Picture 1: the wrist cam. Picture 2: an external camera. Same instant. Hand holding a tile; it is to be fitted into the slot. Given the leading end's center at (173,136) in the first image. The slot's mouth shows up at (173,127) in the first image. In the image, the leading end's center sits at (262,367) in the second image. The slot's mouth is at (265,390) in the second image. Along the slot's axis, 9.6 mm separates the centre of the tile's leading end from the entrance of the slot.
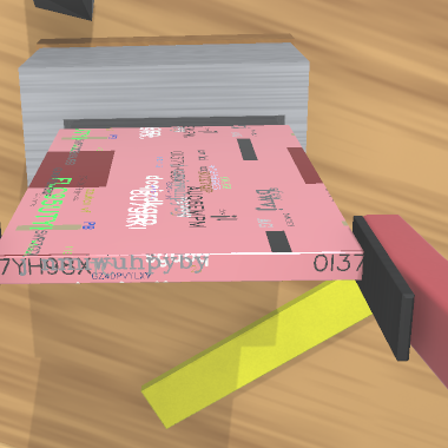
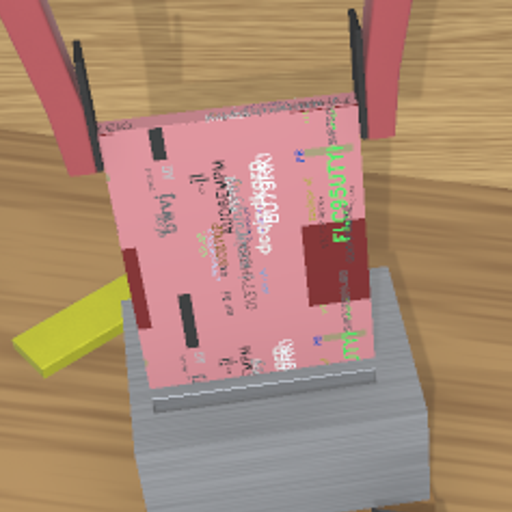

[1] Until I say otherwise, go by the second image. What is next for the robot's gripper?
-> It's lined up and straight, so guide it straight in.
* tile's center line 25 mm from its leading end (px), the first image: (174,161)
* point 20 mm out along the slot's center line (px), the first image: (173,146)
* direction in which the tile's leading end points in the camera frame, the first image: [0.03, -0.30, 0.95]
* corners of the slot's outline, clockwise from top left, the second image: (152,399), (373,369), (377,382), (154,413)
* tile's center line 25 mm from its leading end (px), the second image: (253,302)
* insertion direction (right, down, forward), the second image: [0.01, 0.68, 0.73]
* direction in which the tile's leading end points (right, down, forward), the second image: [0.01, 0.68, 0.73]
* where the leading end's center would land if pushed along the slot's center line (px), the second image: (265,390)
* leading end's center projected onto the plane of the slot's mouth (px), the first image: (173,127)
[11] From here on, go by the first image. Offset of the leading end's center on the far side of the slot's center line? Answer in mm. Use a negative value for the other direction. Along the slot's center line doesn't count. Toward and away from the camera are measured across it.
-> 0.0
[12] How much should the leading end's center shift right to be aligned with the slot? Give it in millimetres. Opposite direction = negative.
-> 0.0
